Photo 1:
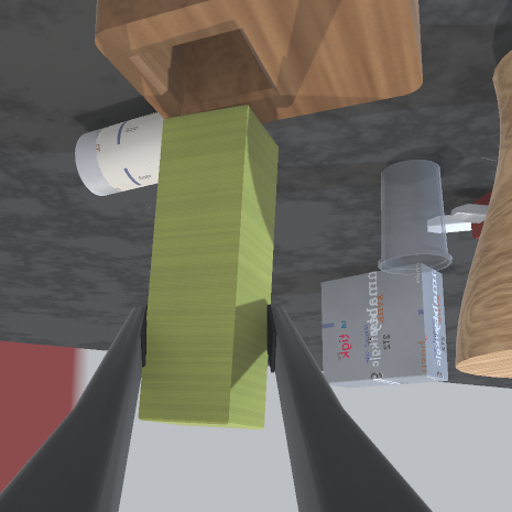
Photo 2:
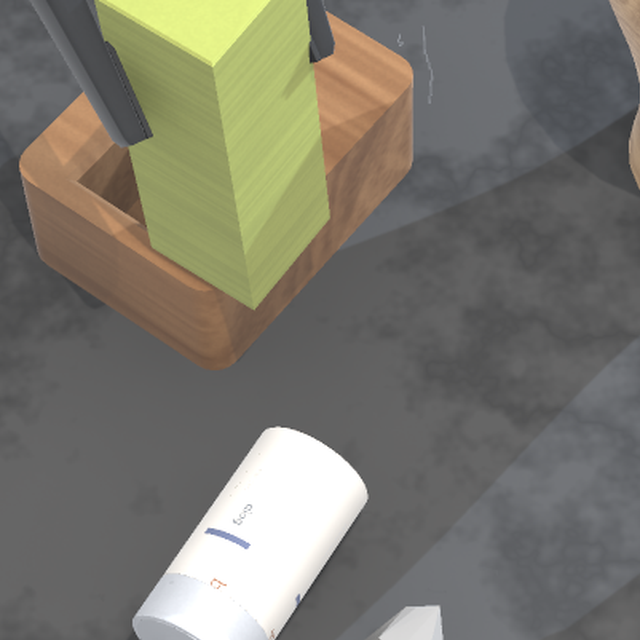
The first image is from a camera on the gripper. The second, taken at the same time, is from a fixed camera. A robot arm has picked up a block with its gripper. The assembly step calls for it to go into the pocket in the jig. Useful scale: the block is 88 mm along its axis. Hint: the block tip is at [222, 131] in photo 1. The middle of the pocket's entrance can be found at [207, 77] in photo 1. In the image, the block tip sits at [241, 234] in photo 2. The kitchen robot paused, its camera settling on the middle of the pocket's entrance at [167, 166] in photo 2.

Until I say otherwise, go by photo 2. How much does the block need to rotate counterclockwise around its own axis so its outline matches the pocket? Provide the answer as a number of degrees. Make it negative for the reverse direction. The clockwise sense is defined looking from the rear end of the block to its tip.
-2
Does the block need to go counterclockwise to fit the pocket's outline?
No
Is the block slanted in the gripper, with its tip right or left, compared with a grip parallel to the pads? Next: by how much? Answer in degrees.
4 degrees right
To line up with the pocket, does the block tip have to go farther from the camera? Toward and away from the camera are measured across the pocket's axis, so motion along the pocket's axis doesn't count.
Yes
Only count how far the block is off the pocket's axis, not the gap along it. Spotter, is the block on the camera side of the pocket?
Yes
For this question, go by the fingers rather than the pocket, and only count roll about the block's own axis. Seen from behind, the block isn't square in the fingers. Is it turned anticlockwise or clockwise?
anticlockwise
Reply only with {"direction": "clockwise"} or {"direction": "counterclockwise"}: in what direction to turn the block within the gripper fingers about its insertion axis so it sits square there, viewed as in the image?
{"direction": "clockwise"}
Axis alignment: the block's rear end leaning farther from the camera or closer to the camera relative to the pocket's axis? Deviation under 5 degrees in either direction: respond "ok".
ok
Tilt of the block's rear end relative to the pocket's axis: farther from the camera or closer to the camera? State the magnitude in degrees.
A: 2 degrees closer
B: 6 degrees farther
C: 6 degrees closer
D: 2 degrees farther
A
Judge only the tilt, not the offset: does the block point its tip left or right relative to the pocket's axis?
Right
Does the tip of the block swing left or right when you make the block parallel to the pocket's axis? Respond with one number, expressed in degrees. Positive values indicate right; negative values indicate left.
-2
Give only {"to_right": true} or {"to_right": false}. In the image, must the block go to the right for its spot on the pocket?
{"to_right": false}
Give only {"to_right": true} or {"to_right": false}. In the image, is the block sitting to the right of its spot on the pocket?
{"to_right": true}
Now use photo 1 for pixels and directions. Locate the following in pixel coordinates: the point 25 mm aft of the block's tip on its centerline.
[217, 210]
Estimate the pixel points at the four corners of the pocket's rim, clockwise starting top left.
[136, 59], [238, 33], [272, 93], [182, 112]
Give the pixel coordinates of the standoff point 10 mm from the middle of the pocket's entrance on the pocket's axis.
[207, 111]
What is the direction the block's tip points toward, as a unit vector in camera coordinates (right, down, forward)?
[0.07, -0.98, 0.17]
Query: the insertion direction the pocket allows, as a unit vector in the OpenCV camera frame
[0.01, -0.98, 0.20]
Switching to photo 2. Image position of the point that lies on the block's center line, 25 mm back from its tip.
[230, 169]
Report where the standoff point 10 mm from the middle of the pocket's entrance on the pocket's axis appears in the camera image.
[164, 139]
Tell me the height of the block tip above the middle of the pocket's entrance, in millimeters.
2.7
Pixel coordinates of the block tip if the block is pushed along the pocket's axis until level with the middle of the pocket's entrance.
[241, 241]
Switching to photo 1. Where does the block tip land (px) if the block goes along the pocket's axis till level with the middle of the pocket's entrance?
[222, 123]
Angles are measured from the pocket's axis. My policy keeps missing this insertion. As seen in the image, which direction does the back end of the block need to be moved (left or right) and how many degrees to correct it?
Right, 3 degrees
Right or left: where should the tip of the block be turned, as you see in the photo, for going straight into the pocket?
left
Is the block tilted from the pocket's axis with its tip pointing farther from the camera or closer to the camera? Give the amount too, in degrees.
1 degree closer
